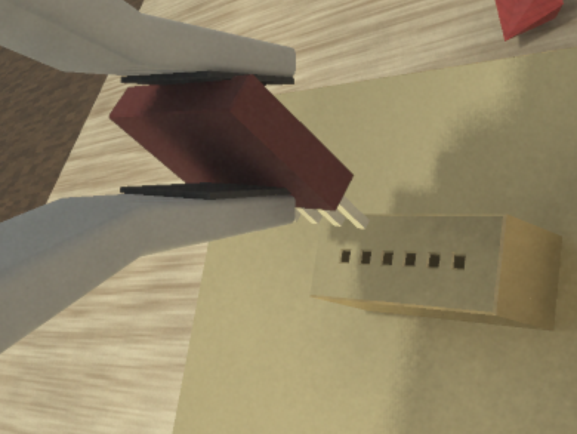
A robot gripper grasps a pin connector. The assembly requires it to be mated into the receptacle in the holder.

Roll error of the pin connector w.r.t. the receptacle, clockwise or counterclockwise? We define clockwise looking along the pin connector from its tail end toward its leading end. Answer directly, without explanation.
clockwise
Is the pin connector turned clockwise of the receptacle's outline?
Yes.
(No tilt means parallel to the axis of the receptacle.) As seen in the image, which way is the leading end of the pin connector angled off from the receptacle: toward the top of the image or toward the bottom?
bottom
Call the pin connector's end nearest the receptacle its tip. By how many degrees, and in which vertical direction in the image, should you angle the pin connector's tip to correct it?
19.9° up
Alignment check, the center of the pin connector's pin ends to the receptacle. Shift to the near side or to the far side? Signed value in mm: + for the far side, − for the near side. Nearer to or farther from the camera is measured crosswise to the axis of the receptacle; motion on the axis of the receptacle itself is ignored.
-1.2
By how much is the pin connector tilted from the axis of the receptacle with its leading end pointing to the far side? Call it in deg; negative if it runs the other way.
-3.8
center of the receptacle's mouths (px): (397, 258)
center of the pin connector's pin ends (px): (306, 218)
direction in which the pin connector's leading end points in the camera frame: [0.63, 0.60, 0.50]
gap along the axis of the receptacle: 21.8 mm
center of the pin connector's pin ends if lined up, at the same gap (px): (308, 231)
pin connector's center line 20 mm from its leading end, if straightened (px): (208, 187)
